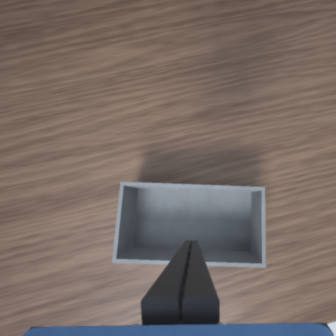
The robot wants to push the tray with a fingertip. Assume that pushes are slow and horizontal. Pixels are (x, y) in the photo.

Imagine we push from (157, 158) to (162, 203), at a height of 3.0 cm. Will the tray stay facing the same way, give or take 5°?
No
